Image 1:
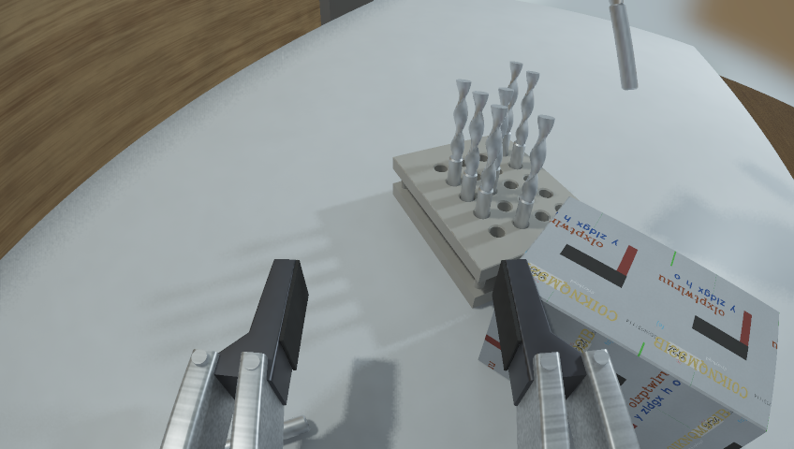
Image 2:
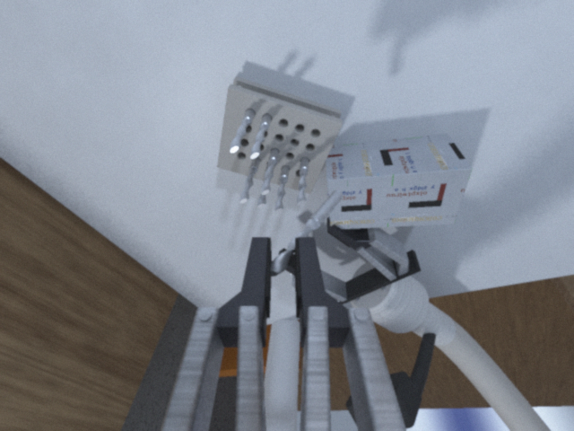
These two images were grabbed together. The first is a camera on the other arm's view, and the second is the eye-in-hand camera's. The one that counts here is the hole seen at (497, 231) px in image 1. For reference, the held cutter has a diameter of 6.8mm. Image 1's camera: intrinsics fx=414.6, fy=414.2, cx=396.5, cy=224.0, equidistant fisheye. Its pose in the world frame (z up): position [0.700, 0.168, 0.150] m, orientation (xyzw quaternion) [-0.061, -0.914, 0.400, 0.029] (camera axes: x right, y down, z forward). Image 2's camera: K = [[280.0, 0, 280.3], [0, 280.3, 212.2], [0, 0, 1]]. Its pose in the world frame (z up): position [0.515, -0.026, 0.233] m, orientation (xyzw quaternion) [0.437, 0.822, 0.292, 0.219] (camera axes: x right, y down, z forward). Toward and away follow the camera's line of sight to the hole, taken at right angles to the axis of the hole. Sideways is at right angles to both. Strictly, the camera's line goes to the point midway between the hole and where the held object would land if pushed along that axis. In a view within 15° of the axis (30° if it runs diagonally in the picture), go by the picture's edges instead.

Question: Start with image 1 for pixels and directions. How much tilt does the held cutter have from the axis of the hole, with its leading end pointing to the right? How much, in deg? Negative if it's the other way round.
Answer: 21.2

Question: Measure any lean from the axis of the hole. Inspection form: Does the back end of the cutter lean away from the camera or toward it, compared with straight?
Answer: The back end leans 15.8° away from the camera.

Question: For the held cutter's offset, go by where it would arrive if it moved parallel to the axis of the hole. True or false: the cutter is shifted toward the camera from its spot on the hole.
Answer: False

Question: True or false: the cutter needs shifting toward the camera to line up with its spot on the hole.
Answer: True

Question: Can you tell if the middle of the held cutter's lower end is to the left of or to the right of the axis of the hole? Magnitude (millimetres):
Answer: Right, 37.4 mm

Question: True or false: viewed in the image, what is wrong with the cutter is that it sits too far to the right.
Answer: True

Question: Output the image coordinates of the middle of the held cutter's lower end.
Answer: (630, 89)

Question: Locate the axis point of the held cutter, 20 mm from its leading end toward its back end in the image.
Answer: (622, 37)

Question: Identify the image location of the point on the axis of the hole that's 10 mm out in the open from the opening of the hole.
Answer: (501, 214)

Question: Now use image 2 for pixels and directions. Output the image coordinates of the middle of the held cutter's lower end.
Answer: (337, 194)

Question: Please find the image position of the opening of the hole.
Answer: (299, 173)

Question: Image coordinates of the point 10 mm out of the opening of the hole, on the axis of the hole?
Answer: (299, 180)

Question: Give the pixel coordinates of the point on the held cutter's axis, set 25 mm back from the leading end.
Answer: (320, 215)

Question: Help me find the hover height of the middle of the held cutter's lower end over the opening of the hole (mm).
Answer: 71.3 mm

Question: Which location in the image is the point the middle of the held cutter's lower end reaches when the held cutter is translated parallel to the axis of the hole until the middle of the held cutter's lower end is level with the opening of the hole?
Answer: (333, 138)

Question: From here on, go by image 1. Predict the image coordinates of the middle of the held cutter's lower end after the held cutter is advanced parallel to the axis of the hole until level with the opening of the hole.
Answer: (583, 227)

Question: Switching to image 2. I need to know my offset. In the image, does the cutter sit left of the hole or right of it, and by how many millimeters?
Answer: Right of it, 27.6 mm

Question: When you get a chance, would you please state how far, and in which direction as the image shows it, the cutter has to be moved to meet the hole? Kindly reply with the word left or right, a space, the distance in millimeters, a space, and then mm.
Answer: left 27.6 mm
